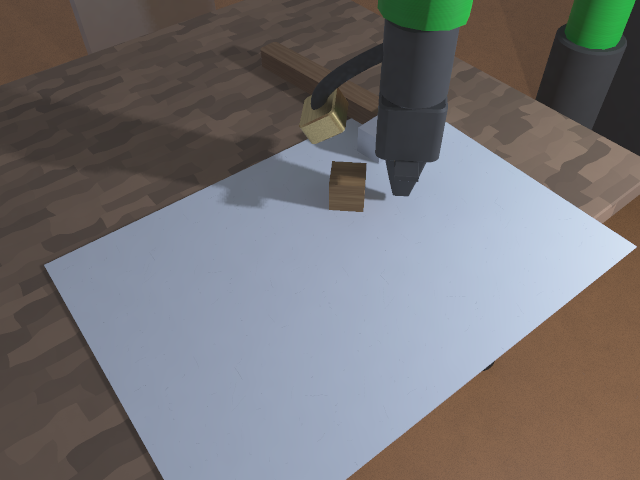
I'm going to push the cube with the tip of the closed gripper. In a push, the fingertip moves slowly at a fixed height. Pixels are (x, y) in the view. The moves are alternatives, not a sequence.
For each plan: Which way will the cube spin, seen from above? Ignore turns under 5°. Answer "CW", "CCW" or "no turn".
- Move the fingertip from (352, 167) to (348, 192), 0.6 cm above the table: no turn
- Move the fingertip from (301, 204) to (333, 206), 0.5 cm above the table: CCW
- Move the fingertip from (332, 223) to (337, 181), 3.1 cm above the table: CW
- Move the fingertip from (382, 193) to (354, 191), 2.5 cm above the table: CW
